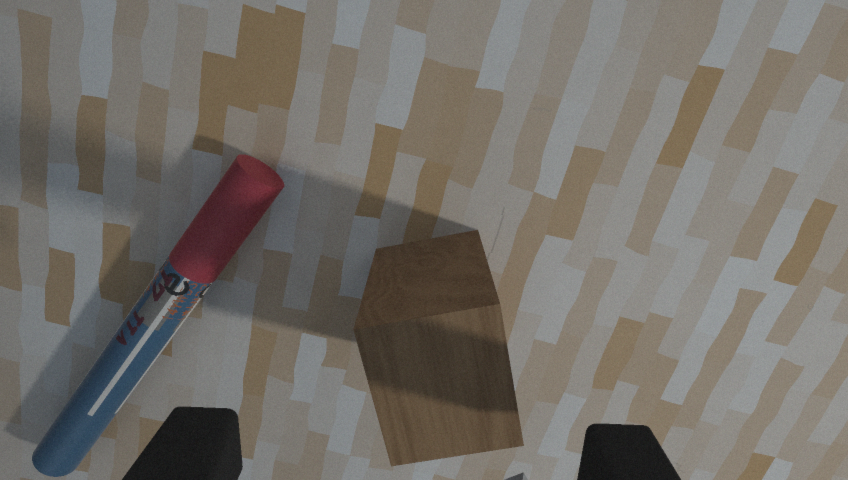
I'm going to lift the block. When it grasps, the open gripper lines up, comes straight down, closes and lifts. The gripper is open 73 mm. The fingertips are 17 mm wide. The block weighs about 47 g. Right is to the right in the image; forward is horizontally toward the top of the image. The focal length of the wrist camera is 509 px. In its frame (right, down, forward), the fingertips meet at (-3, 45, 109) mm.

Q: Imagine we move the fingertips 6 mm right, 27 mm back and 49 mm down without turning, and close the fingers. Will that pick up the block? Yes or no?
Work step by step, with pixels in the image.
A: Open fingertips: (323, 402) and (549, 411)
Their height above the table: 23 mm
Way in: clear.
The fingers overlap it by 32 mm from their tips.
They meet a corner or a slope.
That's too steep for friction to hold.
Answer: No

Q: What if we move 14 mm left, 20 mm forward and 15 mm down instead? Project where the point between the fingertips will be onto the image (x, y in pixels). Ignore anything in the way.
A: (351, 329)

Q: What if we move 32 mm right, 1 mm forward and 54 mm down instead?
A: (519, 323)

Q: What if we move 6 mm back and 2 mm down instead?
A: (411, 464)

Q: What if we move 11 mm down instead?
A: (412, 414)

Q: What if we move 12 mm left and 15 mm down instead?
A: (364, 403)

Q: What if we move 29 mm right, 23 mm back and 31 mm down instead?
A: (515, 436)
